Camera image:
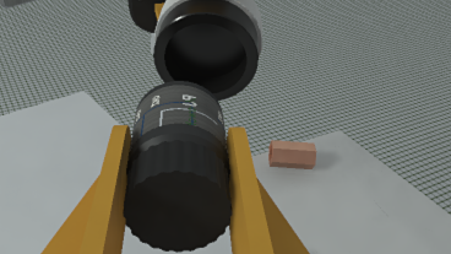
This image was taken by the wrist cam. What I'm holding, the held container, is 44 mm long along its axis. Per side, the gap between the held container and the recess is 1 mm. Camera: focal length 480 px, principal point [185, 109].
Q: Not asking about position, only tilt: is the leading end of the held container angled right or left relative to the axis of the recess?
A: Left
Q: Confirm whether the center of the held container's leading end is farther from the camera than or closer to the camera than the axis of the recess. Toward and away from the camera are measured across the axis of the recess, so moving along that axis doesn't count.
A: Farther
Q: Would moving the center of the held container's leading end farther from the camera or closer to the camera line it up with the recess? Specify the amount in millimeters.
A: Closer, 4.4 mm
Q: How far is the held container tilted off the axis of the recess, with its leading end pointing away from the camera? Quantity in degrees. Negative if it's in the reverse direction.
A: 8
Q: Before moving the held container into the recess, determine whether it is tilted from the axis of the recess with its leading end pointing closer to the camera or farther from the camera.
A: Farther
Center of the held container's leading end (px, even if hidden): [179, 116]
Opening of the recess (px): [205, 60]
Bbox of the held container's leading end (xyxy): [142, 84, 216, 146]
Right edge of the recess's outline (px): [245, 67]
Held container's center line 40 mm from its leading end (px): [177, 203]
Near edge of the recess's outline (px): [211, 24]
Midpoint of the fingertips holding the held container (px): [178, 145]
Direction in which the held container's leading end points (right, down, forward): [0.00, -0.52, 0.86]
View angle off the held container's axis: 32°
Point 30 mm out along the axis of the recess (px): [197, 113]
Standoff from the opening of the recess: 27.5 mm
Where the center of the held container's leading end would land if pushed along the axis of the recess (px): [188, 68]
